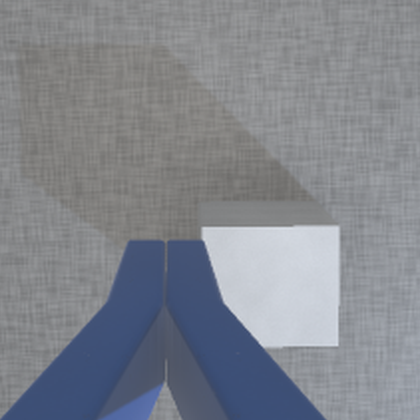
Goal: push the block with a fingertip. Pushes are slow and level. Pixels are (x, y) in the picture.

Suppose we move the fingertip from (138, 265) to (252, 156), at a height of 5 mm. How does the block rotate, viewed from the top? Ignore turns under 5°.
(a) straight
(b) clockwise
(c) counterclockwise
b
